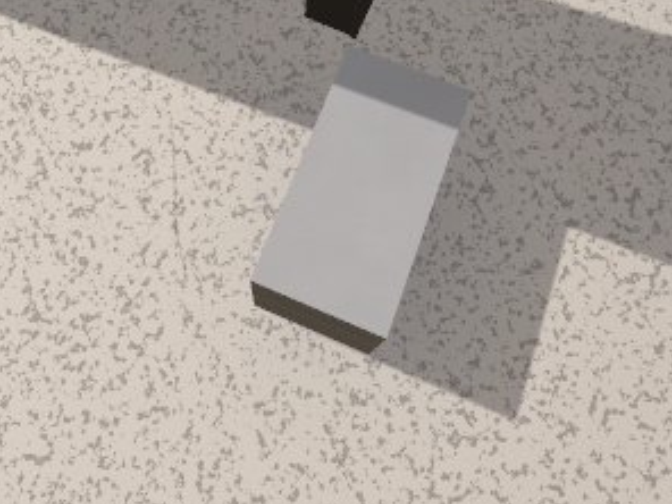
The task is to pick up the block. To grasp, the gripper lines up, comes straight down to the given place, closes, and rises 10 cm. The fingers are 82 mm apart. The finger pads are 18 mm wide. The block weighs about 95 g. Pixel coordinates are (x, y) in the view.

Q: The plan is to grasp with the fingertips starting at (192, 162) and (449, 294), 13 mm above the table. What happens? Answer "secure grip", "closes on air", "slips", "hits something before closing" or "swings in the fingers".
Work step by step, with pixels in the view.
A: Way in: clear.
The fingers overlap it by 31 mm from their tips.
Width at the pads: 35 mm
Once gripped, the pads press on it head-on.
Weight: about 95 g
Center of mass: (358, 202), 10 mm horizontally from the middle of where it's gripped
The pads can hold that.
Answer: secure grip
